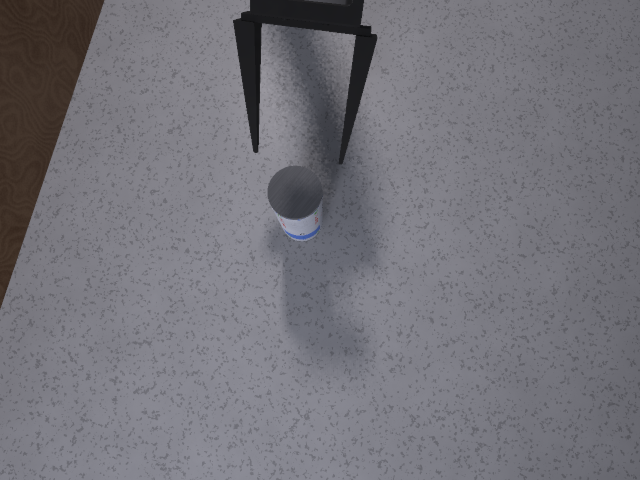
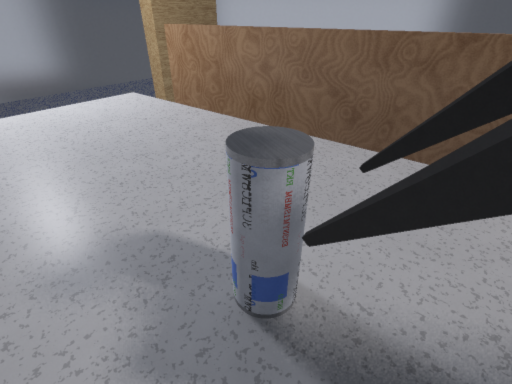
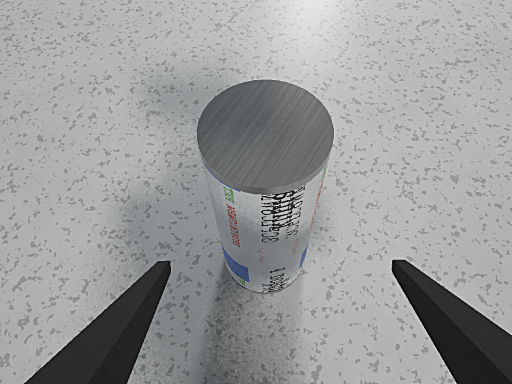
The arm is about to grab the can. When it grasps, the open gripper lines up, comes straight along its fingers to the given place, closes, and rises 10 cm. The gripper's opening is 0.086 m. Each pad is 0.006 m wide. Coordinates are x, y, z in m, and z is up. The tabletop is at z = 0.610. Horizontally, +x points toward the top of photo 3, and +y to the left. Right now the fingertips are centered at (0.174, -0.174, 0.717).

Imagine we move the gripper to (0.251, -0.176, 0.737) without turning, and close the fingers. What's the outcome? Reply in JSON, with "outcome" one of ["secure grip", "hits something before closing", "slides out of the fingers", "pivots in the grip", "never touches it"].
{"outcome": "slides out of the fingers"}

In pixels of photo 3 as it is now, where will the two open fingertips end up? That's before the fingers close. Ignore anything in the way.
(182, 83) and (377, 81)
